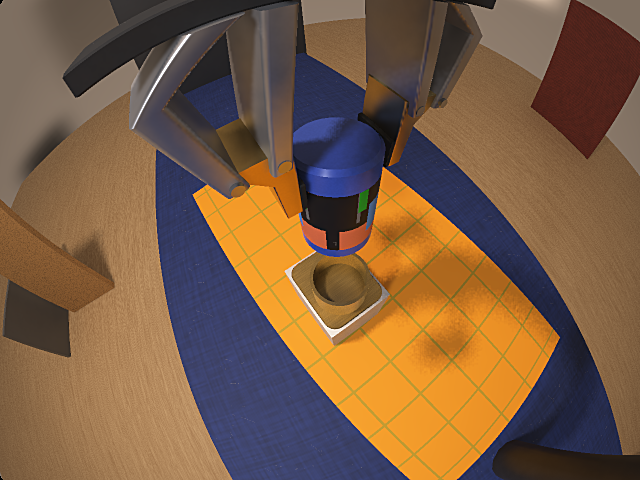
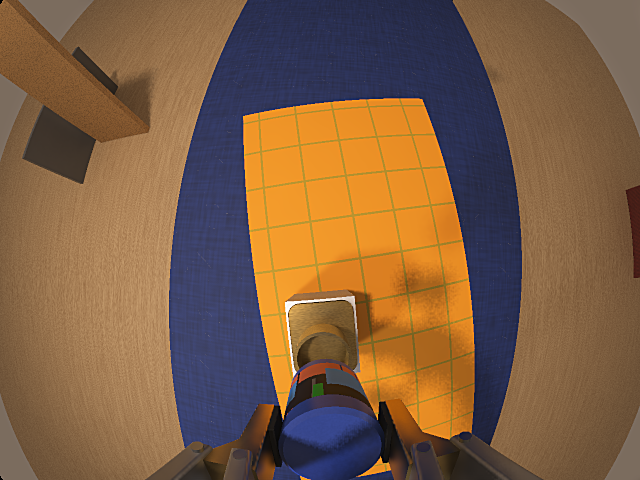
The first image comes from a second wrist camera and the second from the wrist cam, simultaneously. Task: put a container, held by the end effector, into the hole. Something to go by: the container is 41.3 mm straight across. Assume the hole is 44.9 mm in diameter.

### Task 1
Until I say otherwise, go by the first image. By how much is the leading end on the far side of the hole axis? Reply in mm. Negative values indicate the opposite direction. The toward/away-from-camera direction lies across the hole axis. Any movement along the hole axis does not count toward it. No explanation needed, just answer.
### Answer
5.3
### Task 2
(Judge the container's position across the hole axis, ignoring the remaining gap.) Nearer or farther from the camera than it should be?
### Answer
farther
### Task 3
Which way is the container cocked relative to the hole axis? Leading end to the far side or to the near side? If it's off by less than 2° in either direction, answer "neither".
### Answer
near side
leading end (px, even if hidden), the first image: [336, 228]
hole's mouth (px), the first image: [339, 276]
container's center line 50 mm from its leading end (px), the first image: [335, 163]
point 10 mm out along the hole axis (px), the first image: [339, 272]
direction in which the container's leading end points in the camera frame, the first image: [0.04, 0.53, 0.85]
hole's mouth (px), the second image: [322, 359]
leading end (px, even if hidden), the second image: [325, 388]
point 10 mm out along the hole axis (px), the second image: [322, 363]
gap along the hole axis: 67.5 mm
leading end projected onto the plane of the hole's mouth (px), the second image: [324, 354]
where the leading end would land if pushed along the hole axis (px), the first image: [338, 270]
